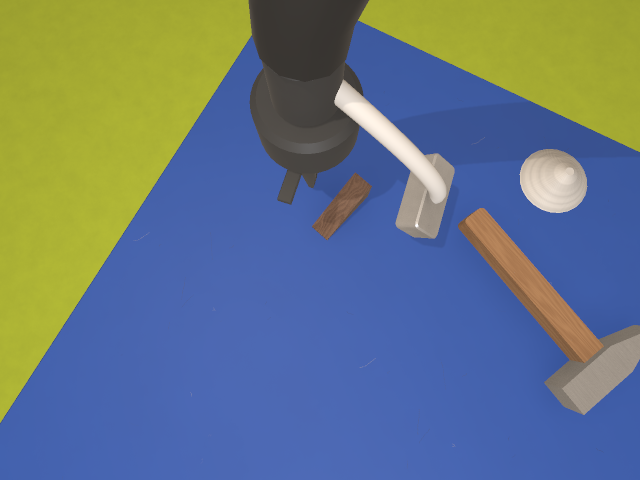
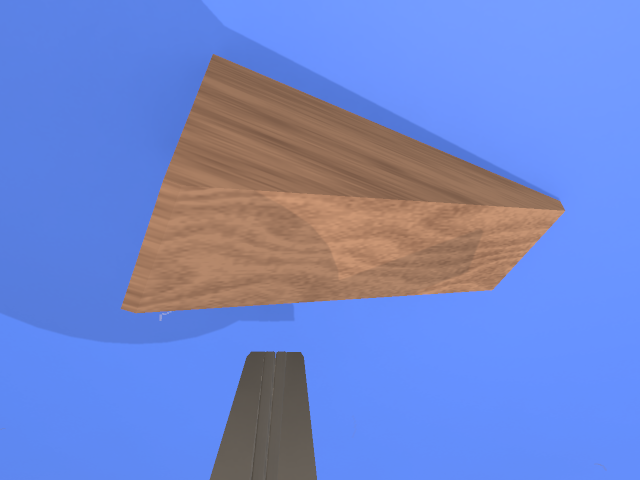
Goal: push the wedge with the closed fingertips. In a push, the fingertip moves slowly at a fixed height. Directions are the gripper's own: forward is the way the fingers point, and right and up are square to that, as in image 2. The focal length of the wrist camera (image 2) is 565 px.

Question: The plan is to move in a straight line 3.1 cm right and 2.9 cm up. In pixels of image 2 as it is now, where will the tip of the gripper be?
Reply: [443, 253]

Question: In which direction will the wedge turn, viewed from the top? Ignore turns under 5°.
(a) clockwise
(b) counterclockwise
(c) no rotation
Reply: b
